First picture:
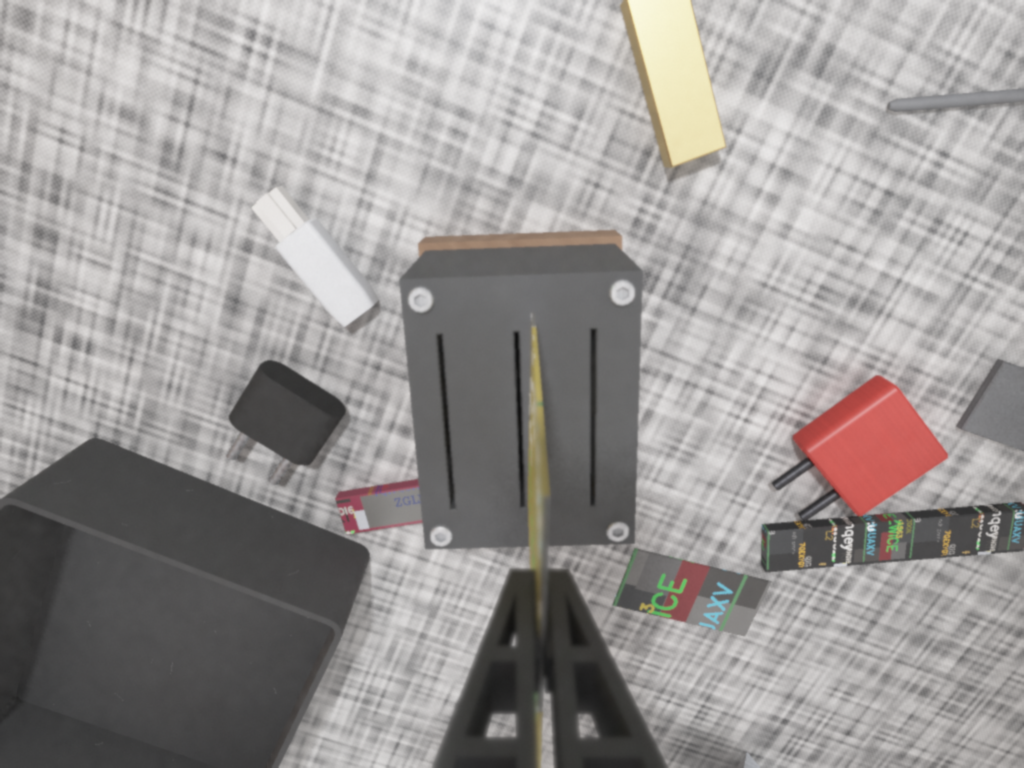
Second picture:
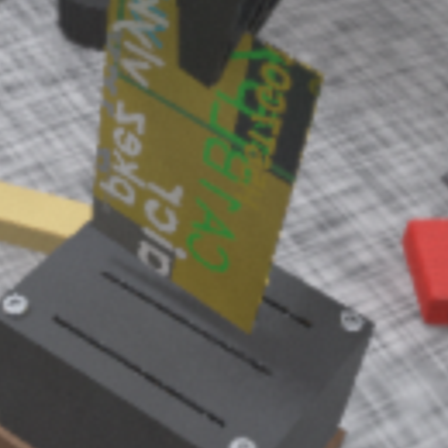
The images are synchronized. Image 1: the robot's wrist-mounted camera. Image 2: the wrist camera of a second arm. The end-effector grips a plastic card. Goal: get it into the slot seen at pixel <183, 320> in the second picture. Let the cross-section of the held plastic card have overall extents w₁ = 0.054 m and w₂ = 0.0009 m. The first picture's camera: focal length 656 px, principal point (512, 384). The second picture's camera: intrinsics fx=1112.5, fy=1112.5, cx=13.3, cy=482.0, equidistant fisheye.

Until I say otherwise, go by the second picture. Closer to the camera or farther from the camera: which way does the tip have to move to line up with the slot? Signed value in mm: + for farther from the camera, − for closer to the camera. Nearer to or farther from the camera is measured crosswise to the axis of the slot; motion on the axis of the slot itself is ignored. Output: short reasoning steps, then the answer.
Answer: The second picture: tip at (168, 277), slot at (183, 320)
The first picture: tip at (531, 408), slot at (519, 424)
Let g be the gap along the axis, d the offset away from the second picture's camera, and s the offset to the right in the second picture
s ≈ -5.4 mm
In the second picture it looks 10.7 mm out along the axis: 0.65 g + 0.76 d + 0.01 s = 10.7
In the first picture it looks -4.2 mm out along the axis: 0.4 g - 0.48 d + 0.78 s = -4.2
Solving: g = 8.4 mm, d = 7.0 mm
Answer: -7.0
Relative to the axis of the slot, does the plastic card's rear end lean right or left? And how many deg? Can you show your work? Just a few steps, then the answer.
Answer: Tip at (168, 277)
50 mm back along its center line: (193, 138)
If it were straight, that would be at (184, 133)
The difference has a component of 9.6 px right
At about 4.35 px/mm, that's 9.6 / 4.35 = 2.2 mm
Its rear end leans asin(2.2 / 50) = 3° that way, so its tip points left
Answer: right, 3°
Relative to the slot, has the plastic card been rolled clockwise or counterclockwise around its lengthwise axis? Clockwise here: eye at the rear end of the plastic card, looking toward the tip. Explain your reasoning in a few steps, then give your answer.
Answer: Across its tip, its midline runs from (95, 227) to (246, 331)
Matched to the slot, that would run from (92, 230) to (248, 328)
So it's rolled about 3° clockwise
Answer: clockwise
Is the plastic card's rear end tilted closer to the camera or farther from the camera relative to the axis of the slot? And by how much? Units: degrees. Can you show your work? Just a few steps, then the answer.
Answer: If it were straight, the plastic card would be seen about 43° from end-on
It's seen about 41° from end-on
Its rear end leans 43 - 41 = 2° closer to the camera, so its tip points farther from the camera
Answer: closer, 2°
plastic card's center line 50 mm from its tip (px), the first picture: (535, 514)
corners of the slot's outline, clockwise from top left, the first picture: (513, 335), (519, 334), (525, 505), (520, 505)
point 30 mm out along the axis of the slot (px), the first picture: (519, 473)
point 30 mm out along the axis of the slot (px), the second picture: (194, 242)
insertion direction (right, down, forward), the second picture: [0.03, 0.52, 0.85]
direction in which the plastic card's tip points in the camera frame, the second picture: [-0.01, 0.50, 0.87]
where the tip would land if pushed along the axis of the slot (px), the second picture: (166, 298)
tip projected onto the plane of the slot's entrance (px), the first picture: (530, 397)
